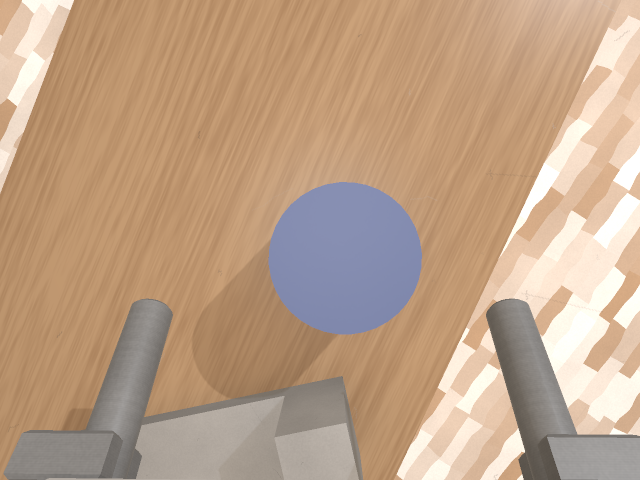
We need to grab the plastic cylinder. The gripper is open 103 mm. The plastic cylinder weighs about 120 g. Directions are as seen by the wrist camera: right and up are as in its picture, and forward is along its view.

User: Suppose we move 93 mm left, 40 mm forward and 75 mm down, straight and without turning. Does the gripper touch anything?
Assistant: Yes

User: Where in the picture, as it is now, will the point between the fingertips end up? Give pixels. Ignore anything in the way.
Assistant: (107, 468)
